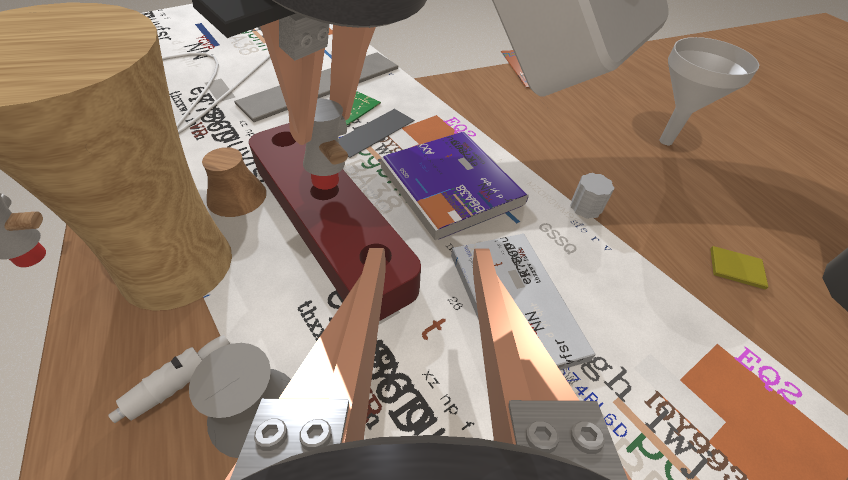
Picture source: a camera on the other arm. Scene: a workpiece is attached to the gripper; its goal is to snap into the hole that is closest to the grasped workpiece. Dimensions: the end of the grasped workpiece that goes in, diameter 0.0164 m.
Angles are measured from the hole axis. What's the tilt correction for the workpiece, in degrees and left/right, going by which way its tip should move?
4.3° right
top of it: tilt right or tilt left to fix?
left
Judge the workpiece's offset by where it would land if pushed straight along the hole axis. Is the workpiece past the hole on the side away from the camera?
No
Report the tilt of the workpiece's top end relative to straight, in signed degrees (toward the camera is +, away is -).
-3.1°
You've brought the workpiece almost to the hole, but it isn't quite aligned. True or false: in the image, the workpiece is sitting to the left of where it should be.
False
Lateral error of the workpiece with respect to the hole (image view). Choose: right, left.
Right
